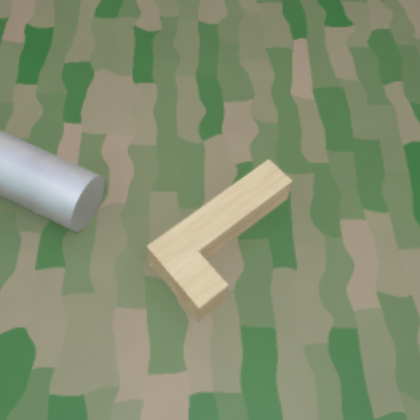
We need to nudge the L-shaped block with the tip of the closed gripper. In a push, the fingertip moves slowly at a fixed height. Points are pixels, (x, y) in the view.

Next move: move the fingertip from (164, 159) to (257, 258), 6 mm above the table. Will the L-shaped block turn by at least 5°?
Yes
